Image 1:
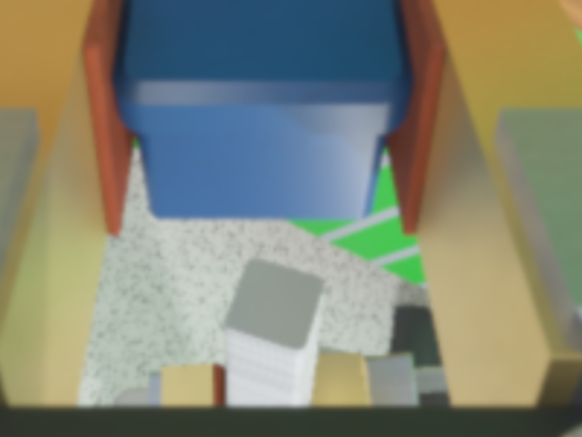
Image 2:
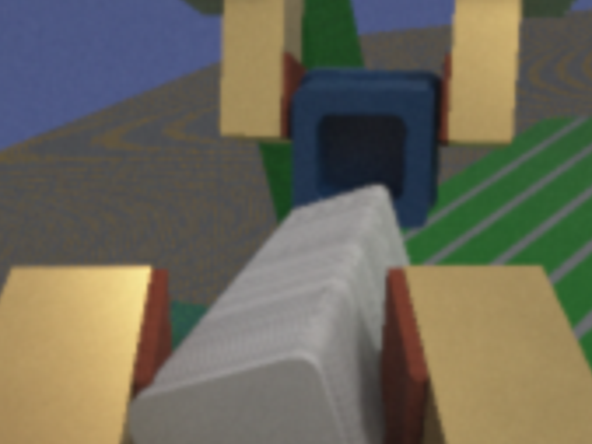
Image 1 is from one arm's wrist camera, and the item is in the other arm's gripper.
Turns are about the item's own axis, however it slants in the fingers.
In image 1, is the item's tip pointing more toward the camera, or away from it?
Toward
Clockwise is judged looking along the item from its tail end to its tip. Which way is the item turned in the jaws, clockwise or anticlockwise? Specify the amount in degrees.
18.5 deg anticlockwise
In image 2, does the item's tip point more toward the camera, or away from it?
Away
